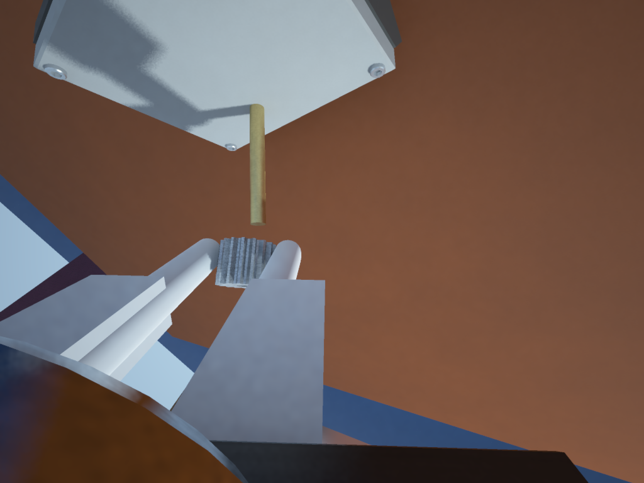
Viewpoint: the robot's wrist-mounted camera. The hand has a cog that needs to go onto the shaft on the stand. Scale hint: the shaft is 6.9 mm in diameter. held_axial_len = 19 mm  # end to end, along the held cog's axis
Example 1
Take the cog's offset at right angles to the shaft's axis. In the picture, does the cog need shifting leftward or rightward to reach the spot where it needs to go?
It needs shifting rightward.

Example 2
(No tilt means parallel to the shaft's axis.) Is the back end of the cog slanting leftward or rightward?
It slants leftward.

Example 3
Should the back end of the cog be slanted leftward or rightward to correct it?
It should be slanted rightward.

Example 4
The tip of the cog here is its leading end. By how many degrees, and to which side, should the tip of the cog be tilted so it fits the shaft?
6° to the left

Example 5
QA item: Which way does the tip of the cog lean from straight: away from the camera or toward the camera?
The tip leans 5° away from the camera.
